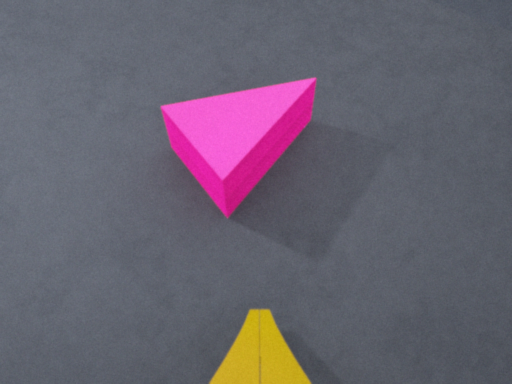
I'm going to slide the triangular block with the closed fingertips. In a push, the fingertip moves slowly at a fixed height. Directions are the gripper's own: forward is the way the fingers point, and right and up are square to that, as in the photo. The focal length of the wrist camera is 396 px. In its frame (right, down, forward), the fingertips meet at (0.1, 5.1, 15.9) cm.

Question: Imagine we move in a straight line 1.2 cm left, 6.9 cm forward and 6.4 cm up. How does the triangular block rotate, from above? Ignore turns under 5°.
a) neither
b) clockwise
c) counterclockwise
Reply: b
